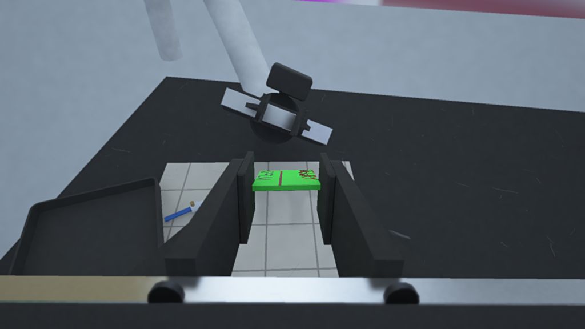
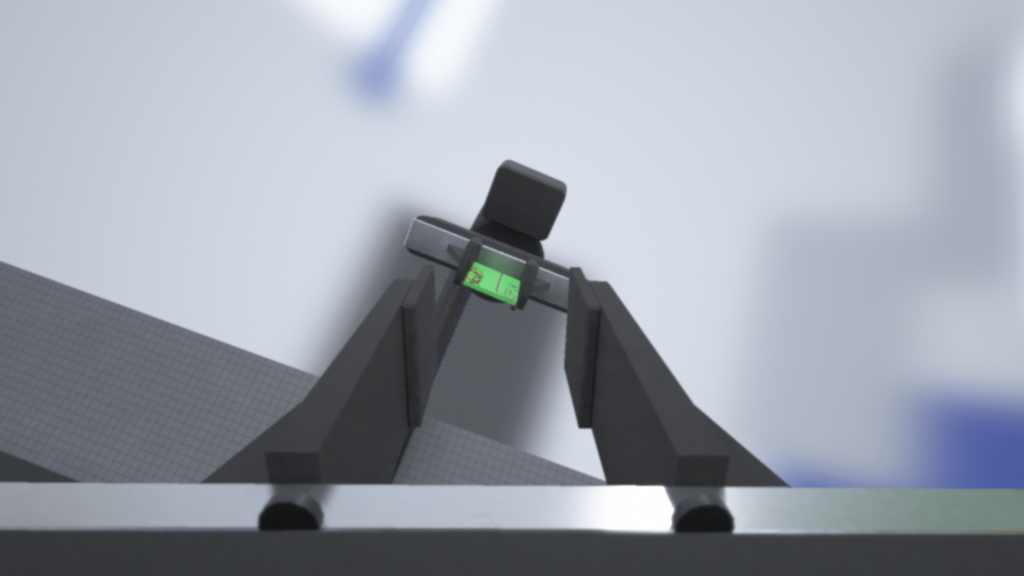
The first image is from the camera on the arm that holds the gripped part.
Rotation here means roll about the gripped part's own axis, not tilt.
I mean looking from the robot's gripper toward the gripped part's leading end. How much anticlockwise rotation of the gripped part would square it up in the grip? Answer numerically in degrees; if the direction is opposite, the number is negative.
-2
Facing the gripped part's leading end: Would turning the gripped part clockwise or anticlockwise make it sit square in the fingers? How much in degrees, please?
Anticlockwise, 2°
